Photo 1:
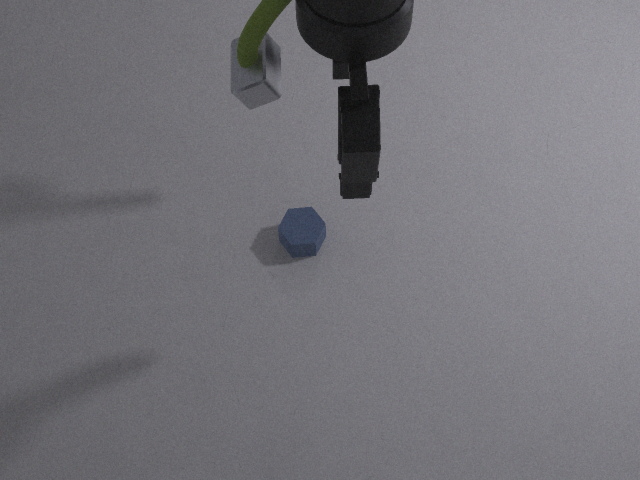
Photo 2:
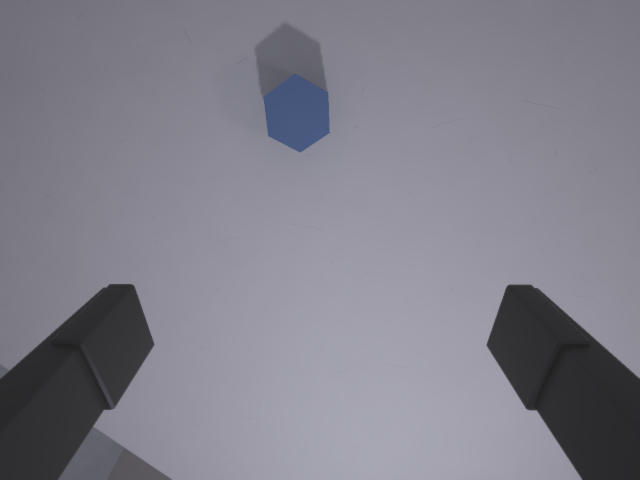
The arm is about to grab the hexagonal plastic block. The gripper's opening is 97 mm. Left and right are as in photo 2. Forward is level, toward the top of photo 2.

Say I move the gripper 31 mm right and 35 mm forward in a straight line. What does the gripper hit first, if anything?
Nothing
